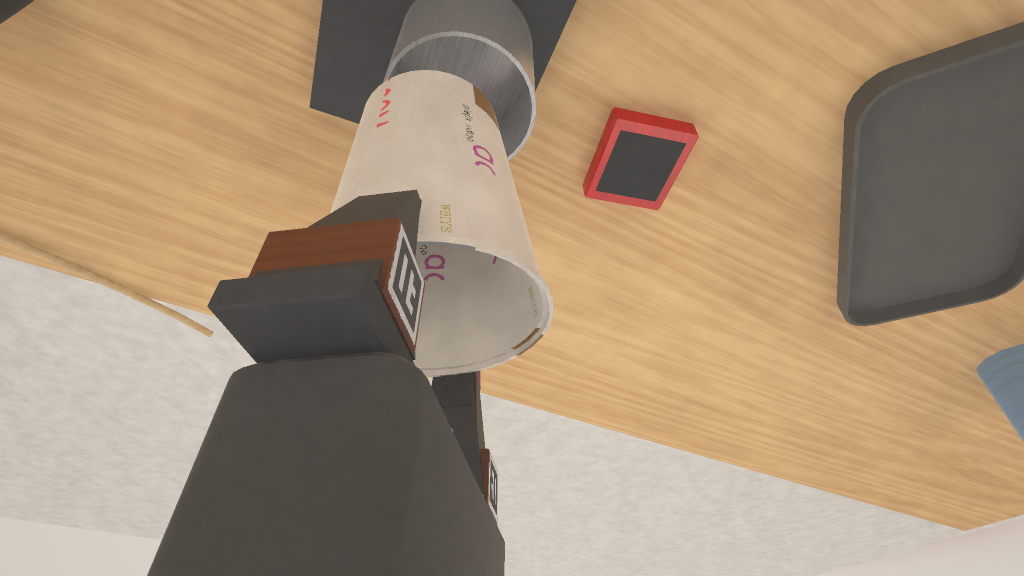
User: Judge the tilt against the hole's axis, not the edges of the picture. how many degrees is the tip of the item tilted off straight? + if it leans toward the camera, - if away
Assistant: +6°

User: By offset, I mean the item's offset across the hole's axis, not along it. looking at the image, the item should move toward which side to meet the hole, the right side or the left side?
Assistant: the right side

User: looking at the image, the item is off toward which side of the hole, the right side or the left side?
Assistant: the left side

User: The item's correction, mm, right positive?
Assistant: 9.0 mm

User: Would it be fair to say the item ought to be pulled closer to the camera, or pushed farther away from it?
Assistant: pulled

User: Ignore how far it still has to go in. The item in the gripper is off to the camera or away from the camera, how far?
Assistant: Away from the camera, 3.9 mm.

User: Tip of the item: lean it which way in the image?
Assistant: Right

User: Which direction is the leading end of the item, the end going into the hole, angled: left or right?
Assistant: left

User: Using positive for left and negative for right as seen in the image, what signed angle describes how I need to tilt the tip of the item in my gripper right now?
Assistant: -6°
